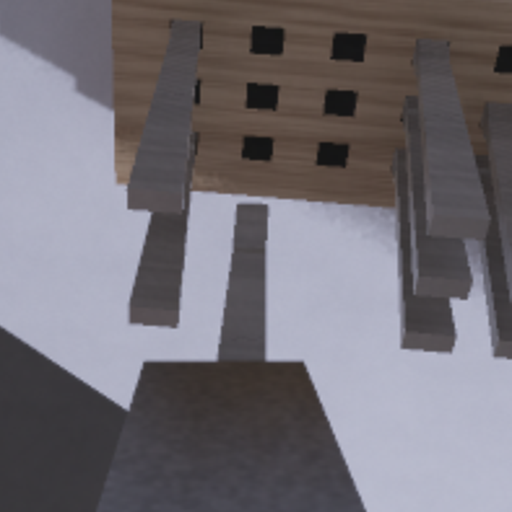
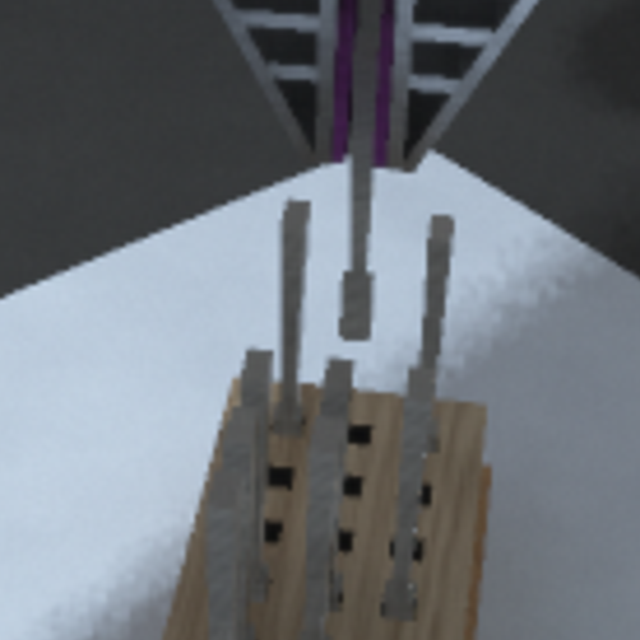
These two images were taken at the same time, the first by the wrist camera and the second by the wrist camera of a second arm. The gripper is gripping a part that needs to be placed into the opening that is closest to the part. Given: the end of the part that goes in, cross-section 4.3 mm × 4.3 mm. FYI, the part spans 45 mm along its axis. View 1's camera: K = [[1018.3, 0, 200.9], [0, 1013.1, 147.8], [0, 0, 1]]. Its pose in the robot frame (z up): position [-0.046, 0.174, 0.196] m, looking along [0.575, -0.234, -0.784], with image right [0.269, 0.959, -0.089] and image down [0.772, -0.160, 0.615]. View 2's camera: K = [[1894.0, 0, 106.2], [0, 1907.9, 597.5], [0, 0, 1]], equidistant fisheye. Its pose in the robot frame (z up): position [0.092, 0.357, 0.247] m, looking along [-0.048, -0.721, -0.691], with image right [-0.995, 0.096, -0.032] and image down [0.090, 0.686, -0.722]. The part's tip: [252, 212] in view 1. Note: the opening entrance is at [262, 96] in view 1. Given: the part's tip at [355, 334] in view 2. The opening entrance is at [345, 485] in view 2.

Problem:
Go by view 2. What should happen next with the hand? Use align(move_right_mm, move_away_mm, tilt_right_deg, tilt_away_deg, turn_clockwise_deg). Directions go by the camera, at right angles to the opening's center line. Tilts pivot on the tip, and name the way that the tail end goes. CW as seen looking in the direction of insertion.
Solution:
align(0.0, -0.2, 1, 0, 2)
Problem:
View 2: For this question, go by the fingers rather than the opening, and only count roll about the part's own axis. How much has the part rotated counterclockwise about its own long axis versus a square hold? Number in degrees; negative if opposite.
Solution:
0
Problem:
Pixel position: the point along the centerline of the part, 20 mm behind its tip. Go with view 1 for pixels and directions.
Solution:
[244, 323]
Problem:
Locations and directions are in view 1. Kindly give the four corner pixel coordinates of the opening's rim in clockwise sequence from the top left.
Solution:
[247, 82], [279, 85], [276, 110], [245, 108]
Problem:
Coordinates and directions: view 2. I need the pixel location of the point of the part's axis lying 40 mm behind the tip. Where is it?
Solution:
[366, 78]
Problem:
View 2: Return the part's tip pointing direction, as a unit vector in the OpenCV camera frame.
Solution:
[0.04, 0.72, 0.69]
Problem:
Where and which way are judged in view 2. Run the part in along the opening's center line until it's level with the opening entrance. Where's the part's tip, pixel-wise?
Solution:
[345, 484]
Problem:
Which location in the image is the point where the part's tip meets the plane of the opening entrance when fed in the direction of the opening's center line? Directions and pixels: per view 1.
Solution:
[261, 96]
